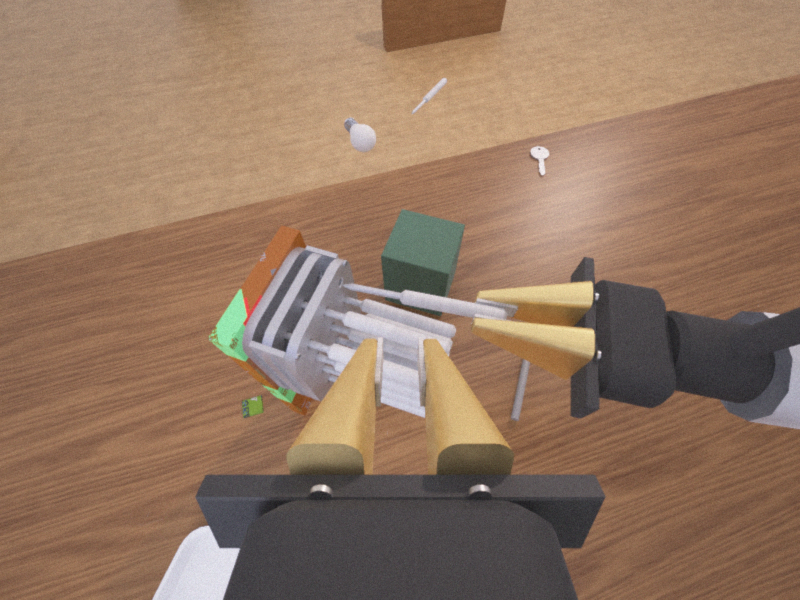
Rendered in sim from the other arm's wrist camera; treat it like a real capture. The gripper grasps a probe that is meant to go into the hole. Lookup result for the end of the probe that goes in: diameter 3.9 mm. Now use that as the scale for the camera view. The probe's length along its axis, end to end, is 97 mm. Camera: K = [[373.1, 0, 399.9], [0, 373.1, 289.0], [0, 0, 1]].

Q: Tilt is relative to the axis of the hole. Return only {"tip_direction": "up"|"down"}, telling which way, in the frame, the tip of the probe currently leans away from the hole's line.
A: {"tip_direction": "down"}
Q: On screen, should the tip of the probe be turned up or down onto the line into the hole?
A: up
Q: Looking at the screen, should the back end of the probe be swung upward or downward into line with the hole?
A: downward
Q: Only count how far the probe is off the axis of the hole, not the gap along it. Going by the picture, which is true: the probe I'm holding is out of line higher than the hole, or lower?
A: lower
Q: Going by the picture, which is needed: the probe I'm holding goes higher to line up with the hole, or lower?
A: higher
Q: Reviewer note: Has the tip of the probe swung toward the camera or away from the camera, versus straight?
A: The tip has swung 2.8° toward the camera.
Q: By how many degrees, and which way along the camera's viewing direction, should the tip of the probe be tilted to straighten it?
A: 2.8° away from the camera
